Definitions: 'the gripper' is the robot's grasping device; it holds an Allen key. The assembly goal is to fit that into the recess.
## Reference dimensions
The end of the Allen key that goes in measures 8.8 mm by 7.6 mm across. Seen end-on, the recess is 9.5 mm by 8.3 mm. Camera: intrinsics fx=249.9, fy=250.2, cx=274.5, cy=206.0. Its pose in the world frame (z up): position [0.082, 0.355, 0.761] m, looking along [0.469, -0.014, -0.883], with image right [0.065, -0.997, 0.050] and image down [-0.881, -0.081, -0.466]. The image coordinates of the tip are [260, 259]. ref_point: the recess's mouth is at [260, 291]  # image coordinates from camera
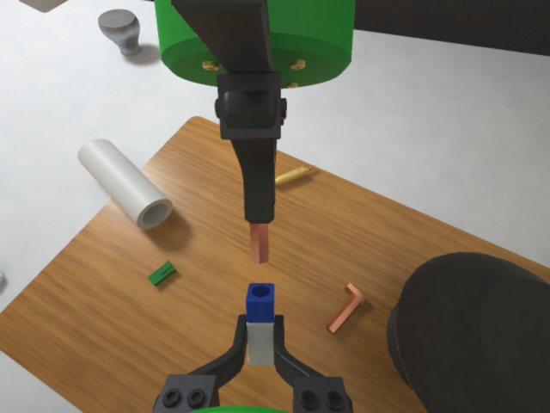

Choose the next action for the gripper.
It's lined up and straight, so slide it straight in.
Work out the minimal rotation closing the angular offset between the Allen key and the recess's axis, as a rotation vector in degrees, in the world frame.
[0, 0, 0]
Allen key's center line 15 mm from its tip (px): [259, 228]
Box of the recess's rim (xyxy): [251, 285, 269, 297]
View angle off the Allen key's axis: 62°
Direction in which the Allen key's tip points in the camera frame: [0.01, 0.96, 0.27]
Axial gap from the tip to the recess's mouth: 15.8 mm
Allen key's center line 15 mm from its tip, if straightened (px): [259, 228]
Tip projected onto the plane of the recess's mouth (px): [260, 290]
